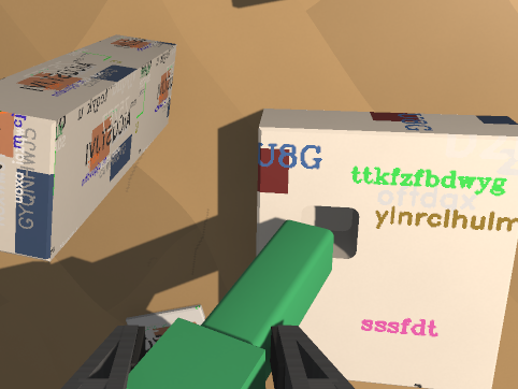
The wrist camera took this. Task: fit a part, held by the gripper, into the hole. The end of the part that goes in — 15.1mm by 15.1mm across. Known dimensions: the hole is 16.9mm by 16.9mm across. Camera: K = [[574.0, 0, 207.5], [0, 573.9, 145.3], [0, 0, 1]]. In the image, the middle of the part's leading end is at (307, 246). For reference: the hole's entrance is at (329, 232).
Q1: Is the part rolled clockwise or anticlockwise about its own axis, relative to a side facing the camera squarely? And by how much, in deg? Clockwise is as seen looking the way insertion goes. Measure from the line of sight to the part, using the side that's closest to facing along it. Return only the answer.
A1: anticlockwise, 26 degrees

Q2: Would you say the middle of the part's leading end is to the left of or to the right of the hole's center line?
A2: left

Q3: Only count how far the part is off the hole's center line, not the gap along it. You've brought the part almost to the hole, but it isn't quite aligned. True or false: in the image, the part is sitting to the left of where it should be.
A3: True

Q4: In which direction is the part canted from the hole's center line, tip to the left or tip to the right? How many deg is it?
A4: right, 21 degrees

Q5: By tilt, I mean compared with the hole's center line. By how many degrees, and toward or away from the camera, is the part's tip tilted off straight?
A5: 6 degrees, toward the camera.

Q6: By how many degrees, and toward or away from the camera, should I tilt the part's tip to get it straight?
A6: 6 degrees, away from the camera.

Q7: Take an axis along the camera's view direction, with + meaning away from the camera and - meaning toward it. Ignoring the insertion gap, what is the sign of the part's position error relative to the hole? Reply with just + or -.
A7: +

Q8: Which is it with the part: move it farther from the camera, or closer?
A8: Move it closer to the camera, 1 mm.

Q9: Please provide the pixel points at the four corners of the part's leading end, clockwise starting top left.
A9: (283, 218), (334, 230), (331, 274), (283, 261)

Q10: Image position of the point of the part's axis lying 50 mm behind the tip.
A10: (226, 362)

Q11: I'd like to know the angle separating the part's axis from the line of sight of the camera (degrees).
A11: 39 degrees

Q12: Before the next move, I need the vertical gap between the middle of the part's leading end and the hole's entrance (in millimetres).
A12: 7 mm

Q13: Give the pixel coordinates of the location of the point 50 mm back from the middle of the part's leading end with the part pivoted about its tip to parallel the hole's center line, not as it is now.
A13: (308, 357)

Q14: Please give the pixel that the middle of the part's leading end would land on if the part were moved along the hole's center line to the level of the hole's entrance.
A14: (307, 235)

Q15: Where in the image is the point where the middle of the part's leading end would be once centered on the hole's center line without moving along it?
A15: (329, 243)

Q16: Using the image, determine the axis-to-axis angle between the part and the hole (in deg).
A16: 22 degrees
